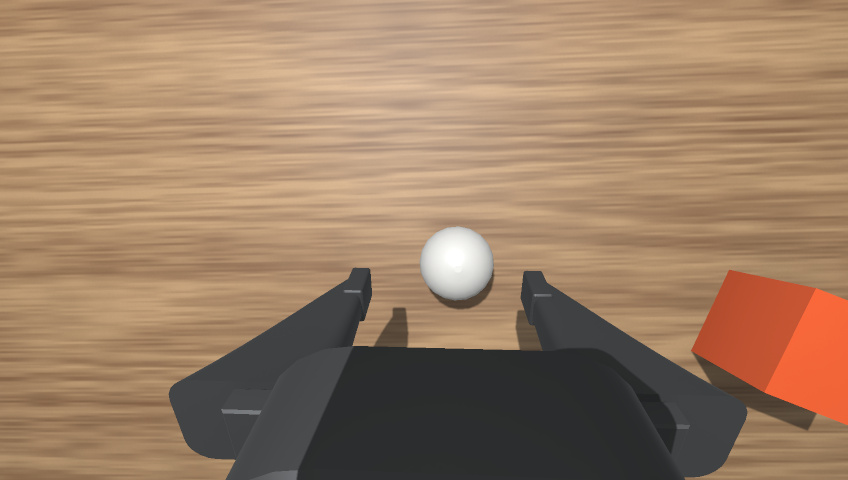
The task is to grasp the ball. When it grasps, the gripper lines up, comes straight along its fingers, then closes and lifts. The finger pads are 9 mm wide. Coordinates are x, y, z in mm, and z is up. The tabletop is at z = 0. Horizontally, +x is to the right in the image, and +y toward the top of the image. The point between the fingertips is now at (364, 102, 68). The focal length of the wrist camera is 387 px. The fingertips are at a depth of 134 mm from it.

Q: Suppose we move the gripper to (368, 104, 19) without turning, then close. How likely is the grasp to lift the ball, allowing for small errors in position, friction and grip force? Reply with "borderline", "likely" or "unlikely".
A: likely

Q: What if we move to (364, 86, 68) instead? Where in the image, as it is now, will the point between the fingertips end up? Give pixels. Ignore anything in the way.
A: (445, 329)

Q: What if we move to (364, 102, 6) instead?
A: (444, 259)

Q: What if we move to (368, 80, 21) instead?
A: (453, 311)

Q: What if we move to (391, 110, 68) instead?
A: (524, 261)

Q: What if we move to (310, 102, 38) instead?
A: (318, 268)

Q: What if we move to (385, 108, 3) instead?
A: (484, 247)

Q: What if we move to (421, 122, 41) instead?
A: (585, 223)

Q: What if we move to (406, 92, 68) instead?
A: (568, 313)
